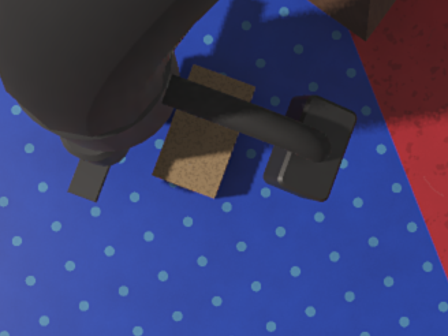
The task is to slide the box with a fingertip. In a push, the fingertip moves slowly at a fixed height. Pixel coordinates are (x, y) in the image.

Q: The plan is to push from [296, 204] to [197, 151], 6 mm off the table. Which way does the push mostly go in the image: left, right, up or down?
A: left

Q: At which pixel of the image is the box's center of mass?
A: [204, 132]

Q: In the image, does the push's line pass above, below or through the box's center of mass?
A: Below it

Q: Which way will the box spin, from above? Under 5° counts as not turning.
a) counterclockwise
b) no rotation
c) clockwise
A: c
